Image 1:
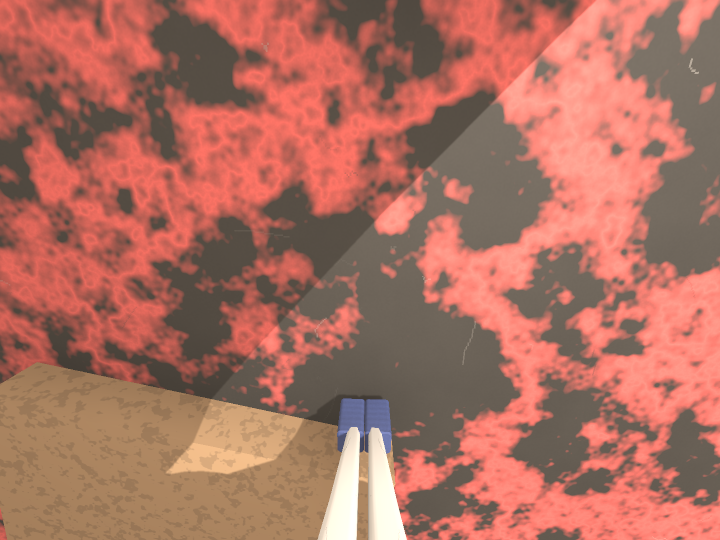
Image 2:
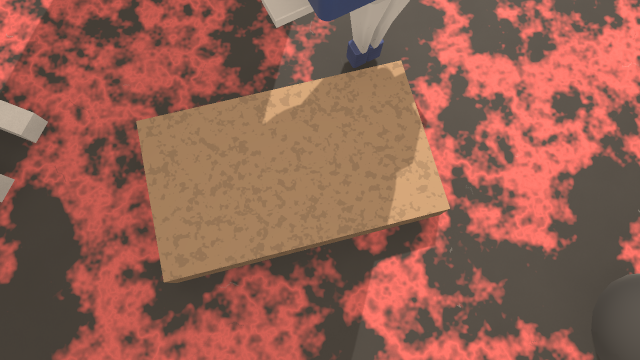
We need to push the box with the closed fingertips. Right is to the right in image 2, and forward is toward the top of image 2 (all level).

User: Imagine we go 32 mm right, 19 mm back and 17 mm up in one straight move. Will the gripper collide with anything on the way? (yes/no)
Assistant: yes
